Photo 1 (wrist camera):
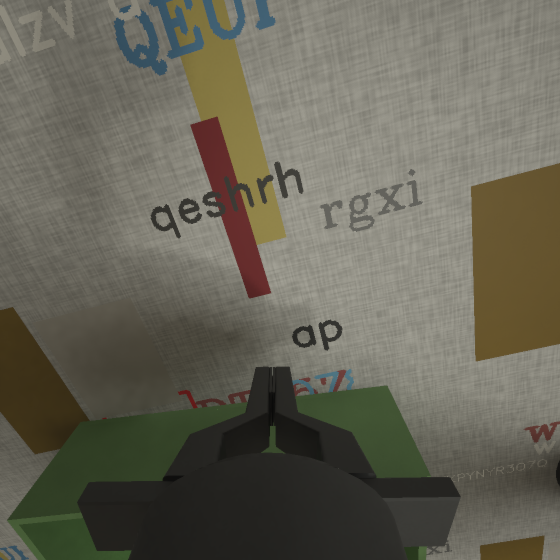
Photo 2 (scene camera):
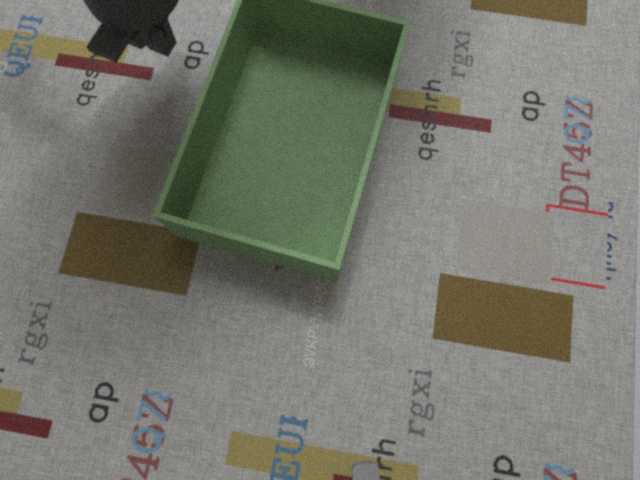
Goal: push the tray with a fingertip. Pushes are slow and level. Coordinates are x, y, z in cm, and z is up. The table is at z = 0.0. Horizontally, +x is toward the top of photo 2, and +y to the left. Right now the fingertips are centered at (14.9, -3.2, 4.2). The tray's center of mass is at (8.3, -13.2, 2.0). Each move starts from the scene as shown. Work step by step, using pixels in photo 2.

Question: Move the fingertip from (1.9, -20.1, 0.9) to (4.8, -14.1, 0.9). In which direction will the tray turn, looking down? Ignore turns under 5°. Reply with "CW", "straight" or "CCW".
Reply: Center of mass: (291, 136)
Path: (379, 217) to (302, 183)
Looking along the push, its line passes 2.7 cm left of the center of mass.
Pushing on the left turns it clockwise.
Answer: CW

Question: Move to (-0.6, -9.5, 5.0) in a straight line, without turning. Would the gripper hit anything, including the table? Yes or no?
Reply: Path of the gripper's tip: (162, 45) to (232, 236)
Height above the table: 4.2 cm to 5.0 cm
After 6.3 cm, a finger hits the tray at (198, 99).
Answer: Yes

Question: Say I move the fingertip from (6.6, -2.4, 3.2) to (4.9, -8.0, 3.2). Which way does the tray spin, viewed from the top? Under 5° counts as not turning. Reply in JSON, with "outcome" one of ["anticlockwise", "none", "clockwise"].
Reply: Center of mass: (291, 136)
Path: (147, 151) to (219, 171)
Looking along the push, its line passes 4.7 cm right of the center of mass.
Pushing on the right turns it counterclockwise.
Answer: {"outcome": "anticlockwise"}

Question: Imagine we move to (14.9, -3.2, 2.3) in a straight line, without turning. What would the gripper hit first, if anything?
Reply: Path of the gripper's tip: (162, 45) to (170, 60)
Height above the table: 4.2 cm to 2.3 cm
Nothing is in the way.
Answer: Nothing

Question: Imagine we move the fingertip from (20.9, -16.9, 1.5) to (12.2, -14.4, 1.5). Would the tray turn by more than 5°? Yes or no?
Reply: Center of mass: (291, 136)
Path: (336, 5) to (306, 96)
The line of the push goes through the center of mass.
That leaves almost no lever to turn it.
Answer: No
